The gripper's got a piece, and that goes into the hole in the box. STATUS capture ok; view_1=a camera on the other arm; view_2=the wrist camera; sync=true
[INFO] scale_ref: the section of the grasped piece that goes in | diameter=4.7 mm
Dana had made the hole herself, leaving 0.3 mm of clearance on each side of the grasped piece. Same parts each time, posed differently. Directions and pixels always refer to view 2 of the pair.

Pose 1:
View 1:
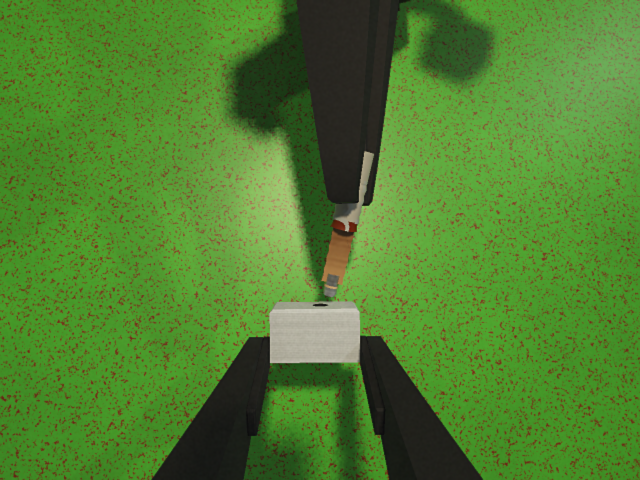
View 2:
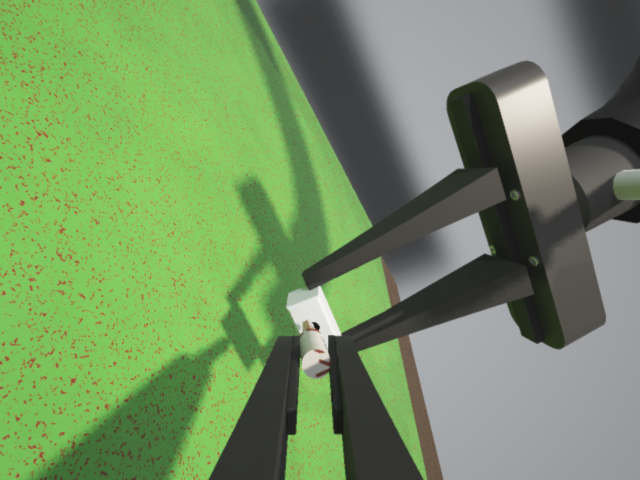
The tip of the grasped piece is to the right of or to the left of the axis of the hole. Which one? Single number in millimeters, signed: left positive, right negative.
2.5

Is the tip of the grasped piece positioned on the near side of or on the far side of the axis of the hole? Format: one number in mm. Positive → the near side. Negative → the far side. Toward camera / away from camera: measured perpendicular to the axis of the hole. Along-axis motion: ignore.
2.2

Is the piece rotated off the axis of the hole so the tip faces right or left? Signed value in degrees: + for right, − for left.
-3
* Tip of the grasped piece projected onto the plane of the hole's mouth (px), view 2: (307, 322)
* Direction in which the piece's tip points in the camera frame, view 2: [-0.06, 0.01, 1.00]

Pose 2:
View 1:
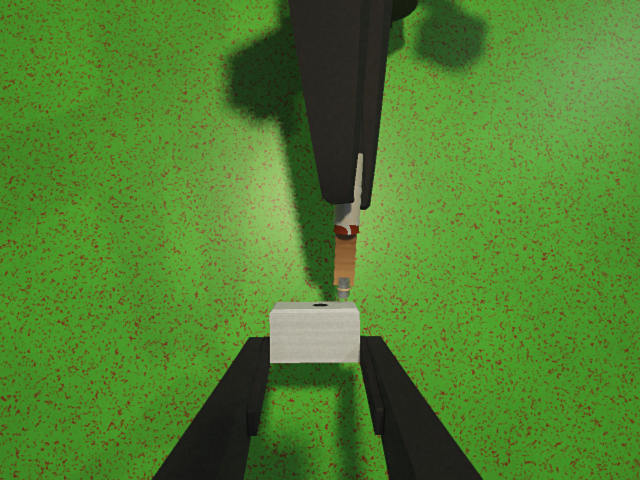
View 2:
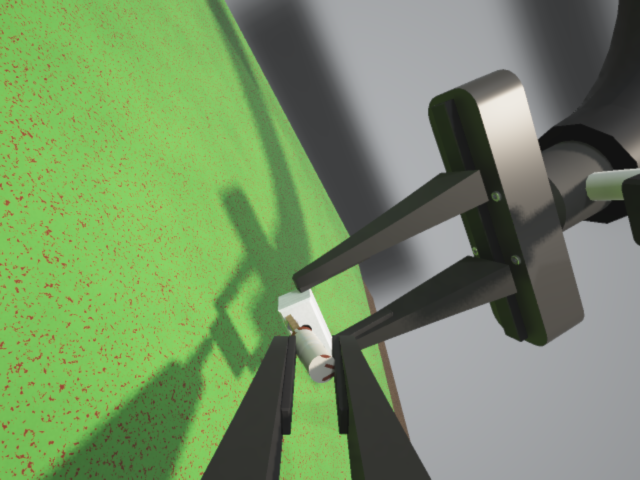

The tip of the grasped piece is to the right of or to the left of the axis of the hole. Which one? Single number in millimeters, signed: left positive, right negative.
6.8

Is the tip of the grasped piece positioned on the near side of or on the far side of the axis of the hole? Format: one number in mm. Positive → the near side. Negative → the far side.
6.2

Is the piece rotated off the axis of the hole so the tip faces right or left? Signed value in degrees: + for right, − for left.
-12
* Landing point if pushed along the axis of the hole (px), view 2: (289, 317)
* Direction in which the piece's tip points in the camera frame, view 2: [-0.26, -0.08, 0.96]

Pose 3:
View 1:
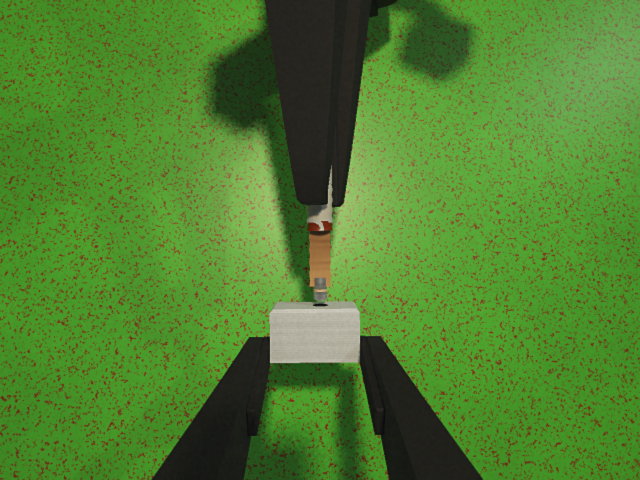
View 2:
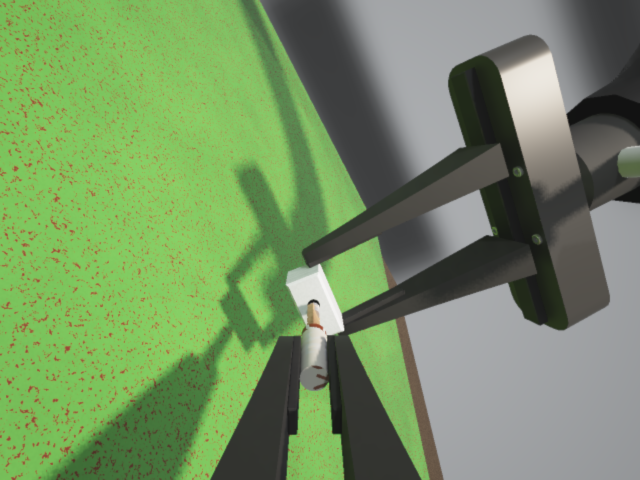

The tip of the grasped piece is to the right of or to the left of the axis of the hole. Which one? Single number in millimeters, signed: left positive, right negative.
0.0

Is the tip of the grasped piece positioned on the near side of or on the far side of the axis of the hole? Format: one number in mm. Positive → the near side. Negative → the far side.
0.0

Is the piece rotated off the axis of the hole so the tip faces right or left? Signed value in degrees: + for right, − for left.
0
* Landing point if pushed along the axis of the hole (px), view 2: (313, 305)
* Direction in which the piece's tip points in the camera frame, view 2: [0.00, -0.24, 0.97]
